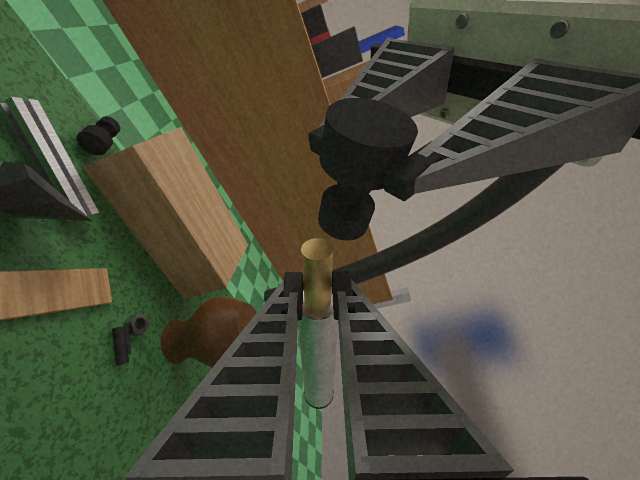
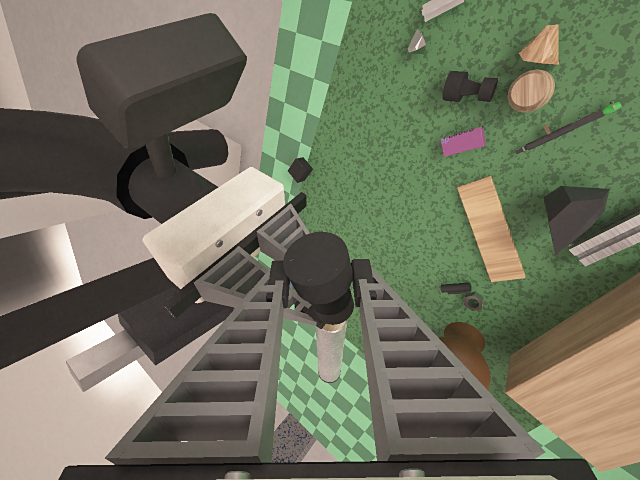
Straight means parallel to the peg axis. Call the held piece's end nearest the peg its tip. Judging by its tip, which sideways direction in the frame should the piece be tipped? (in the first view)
Right

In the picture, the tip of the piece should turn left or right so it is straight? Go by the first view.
right

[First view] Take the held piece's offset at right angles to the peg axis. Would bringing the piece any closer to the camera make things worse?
No

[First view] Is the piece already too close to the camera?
No

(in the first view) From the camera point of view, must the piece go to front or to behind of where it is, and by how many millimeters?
To front, 9.2 mm

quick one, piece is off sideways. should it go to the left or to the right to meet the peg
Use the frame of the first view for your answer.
to the left

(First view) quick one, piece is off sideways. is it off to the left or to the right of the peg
to the right

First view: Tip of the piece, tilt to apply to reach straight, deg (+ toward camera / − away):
8.6°

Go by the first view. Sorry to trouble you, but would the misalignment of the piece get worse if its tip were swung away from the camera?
Yes

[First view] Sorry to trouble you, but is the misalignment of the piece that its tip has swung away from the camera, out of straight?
Yes
